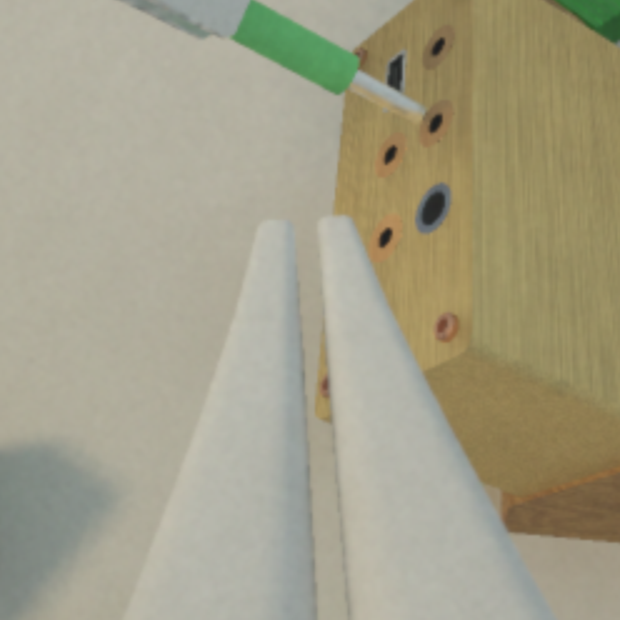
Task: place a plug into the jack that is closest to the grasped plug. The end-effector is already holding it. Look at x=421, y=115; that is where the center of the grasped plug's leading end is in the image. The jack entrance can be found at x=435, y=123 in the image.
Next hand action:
It's lined up and straight, so slide it straight in.
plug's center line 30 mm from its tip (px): x=291, y=45
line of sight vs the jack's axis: 60°
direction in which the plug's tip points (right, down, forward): [0.83, 0.42, 0.38]
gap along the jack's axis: 3.6 mm
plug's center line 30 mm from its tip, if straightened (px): x=292, y=45
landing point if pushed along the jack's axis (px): x=435, y=123
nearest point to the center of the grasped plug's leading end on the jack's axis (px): x=421, y=115
